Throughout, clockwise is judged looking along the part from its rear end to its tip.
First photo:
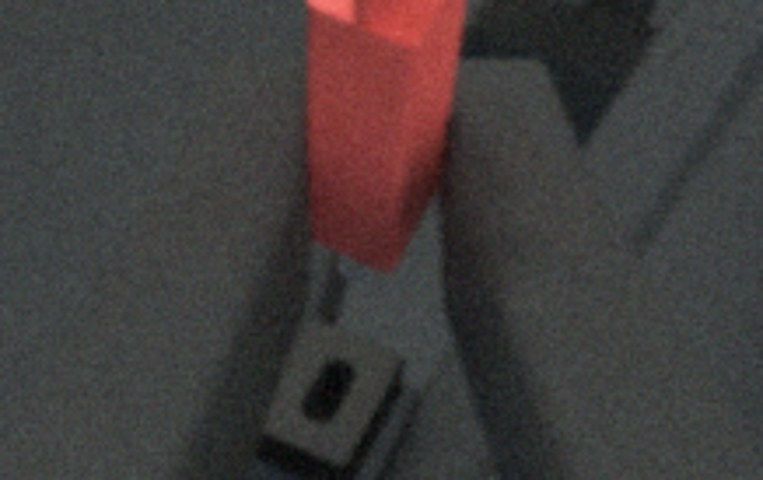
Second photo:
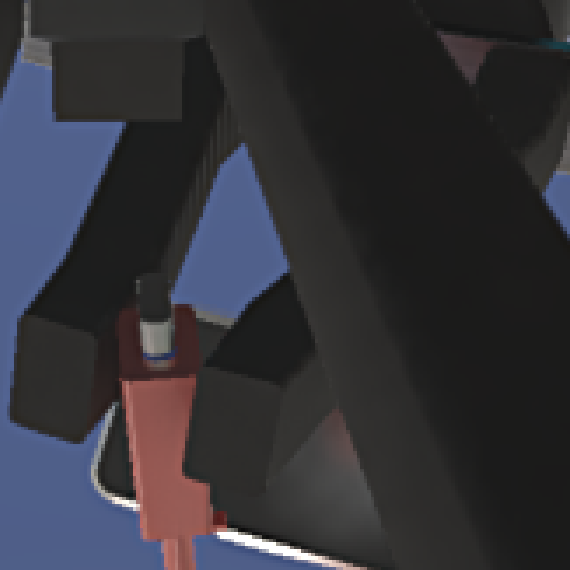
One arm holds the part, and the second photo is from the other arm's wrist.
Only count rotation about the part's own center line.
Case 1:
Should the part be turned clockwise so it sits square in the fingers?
No
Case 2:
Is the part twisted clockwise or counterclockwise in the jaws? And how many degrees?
Clockwise, 25.9°
